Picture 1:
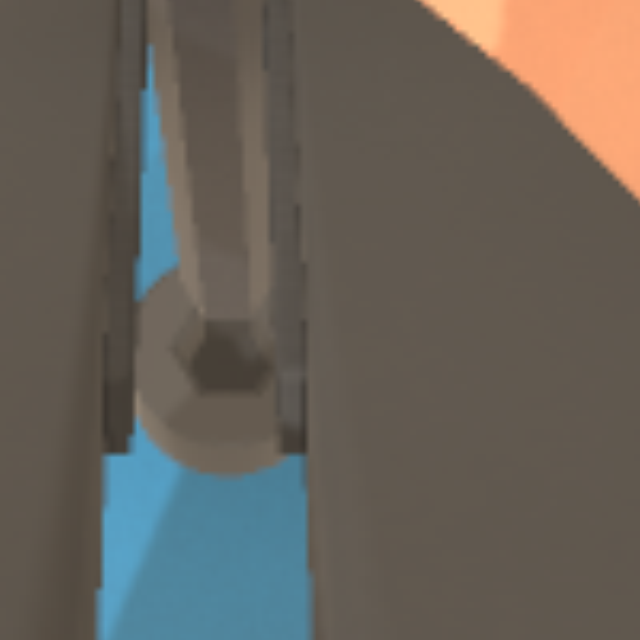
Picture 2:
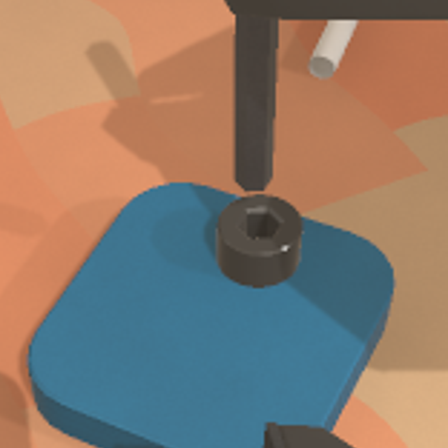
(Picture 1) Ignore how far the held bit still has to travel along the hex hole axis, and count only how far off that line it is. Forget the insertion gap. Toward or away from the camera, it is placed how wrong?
Too far away from the camera
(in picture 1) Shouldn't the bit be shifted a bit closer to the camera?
Yes
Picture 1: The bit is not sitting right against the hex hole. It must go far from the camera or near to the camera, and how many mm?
Near to the camera, by 1.6 mm.
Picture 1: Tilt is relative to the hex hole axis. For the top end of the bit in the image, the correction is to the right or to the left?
right
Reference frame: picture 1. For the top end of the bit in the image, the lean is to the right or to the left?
left
